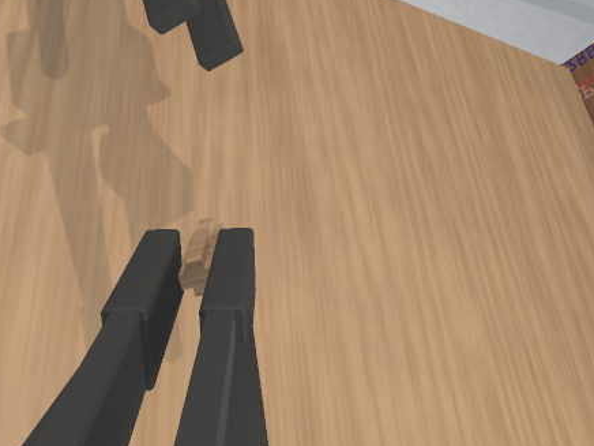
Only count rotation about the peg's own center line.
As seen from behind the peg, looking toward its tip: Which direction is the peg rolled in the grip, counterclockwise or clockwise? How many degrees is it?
14 degrees counterclockwise
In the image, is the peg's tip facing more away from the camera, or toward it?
Away
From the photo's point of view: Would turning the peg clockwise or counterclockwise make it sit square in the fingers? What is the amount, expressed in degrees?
14 degrees clockwise
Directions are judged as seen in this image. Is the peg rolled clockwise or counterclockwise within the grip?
Counterclockwise
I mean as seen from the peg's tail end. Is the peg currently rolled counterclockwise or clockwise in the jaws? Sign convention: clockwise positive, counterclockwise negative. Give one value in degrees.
-14
